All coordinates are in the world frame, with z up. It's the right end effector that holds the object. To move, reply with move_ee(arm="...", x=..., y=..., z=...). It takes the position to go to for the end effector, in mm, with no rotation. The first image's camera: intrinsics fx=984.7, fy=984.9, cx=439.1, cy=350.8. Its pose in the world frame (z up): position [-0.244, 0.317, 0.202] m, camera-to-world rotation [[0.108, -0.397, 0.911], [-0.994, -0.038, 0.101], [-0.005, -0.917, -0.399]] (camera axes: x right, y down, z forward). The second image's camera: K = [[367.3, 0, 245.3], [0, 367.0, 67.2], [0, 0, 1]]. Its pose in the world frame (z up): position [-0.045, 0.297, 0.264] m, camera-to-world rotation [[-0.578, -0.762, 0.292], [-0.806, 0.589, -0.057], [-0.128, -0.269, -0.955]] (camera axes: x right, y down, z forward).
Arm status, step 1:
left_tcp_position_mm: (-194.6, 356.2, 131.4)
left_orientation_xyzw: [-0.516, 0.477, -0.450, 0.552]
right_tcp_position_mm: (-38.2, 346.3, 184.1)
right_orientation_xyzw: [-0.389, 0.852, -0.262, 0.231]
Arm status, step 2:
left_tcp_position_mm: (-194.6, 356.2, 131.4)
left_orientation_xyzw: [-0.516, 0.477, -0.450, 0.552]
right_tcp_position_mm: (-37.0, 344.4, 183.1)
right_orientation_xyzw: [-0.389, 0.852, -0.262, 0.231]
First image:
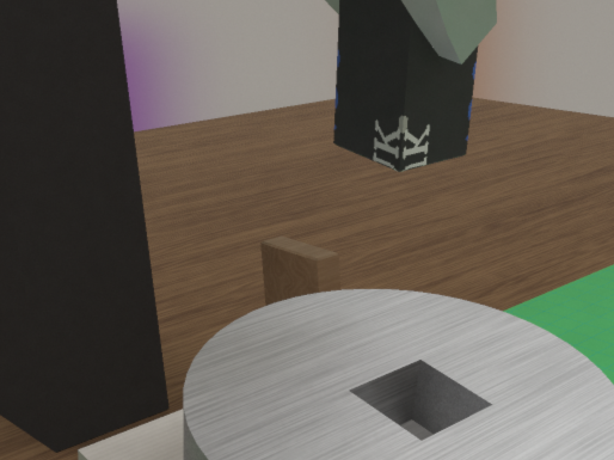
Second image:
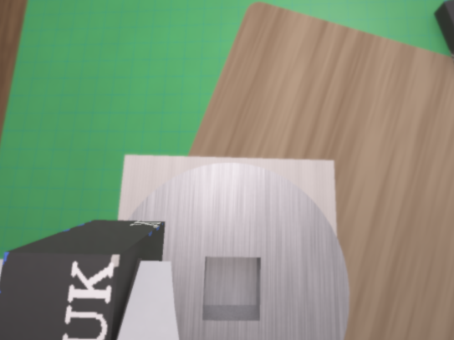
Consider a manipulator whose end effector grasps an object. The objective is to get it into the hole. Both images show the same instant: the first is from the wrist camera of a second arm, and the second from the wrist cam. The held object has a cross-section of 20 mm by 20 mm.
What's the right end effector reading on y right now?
344.4
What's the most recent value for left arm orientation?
[-0.516, 0.477, -0.450, 0.552]
